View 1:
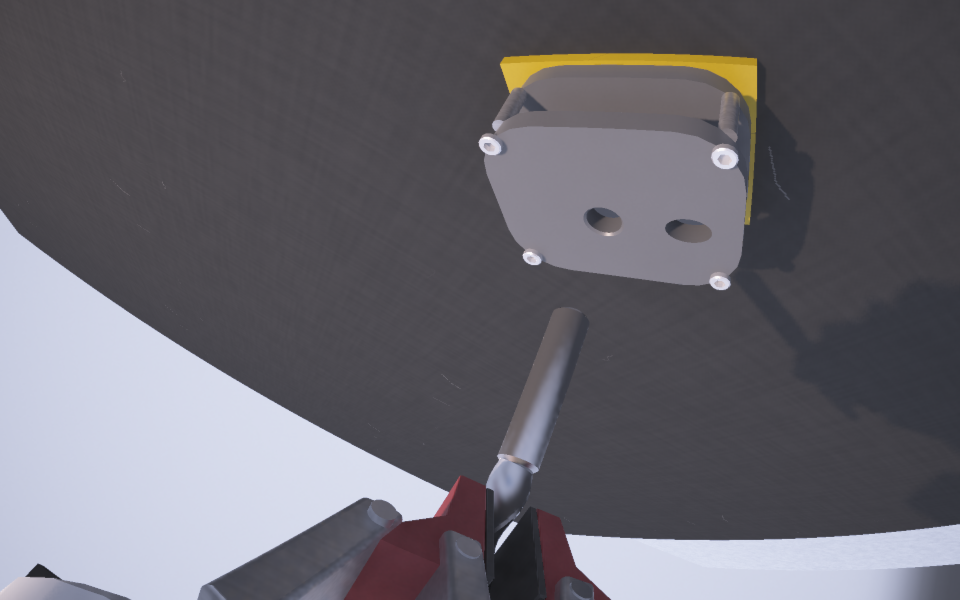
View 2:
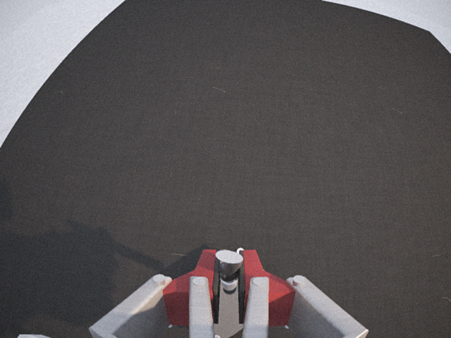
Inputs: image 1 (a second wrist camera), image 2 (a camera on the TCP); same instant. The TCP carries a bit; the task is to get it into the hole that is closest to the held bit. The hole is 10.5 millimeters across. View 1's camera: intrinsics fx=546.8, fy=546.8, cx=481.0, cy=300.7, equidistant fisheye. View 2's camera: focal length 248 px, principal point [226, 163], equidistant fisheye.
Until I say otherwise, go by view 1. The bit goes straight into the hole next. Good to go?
Yes. It's lined up and straight, so slide it straight in.
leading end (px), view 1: [572, 315]
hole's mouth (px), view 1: [603, 222]
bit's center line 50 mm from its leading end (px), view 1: [501, 504]
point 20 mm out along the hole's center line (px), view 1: [584, 277]
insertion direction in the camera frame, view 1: [0.37, -0.81, 0.46]
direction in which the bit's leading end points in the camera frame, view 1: [0.37, -0.81, 0.46]
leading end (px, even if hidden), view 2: [229, 283]
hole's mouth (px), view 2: [229, 288]
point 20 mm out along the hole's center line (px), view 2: [229, 285]
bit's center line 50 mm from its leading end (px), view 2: [229, 273]
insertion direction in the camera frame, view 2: [0.01, 0.56, 0.83]
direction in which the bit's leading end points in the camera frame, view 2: [0.01, 0.56, 0.83]
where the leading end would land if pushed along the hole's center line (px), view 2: [229, 287]
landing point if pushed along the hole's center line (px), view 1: [603, 222]
